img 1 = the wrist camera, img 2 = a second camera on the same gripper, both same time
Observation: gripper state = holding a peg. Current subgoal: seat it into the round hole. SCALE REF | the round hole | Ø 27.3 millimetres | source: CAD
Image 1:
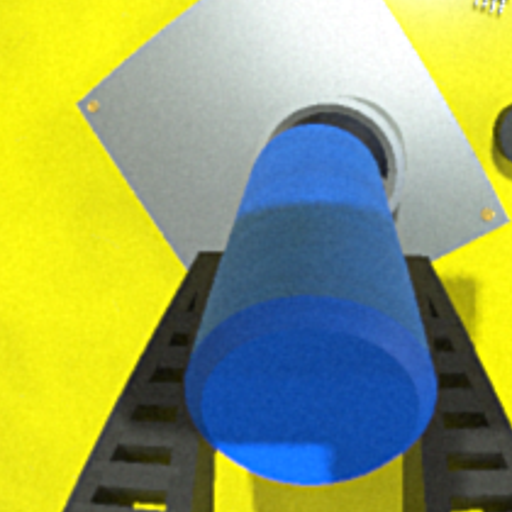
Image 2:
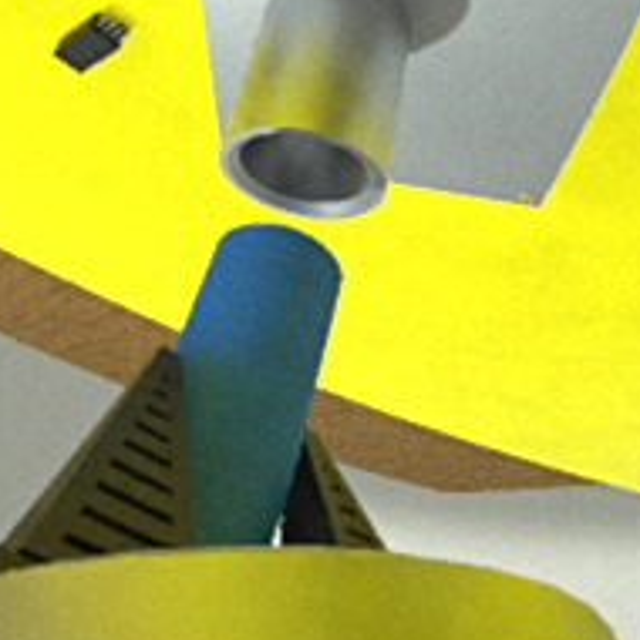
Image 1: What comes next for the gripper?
Swing the peg's tail end 9° left and 11° up in the image, pivoting on its tip. Then slide it straight in.
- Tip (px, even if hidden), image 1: [315, 183]
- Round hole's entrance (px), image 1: [327, 171]
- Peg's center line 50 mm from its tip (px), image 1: [311, 336]
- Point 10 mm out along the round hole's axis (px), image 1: [321, 177]
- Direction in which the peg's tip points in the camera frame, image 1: [0.01, -0.60, 0.80]
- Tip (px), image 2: [280, 259]
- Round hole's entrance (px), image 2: [301, 177]
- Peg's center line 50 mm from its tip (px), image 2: [200, 498]
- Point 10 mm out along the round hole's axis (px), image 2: [291, 219]
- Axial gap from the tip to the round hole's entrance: 18.9 mm
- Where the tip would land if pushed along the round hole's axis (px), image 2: [300, 177]
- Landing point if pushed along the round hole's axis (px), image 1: [328, 171]
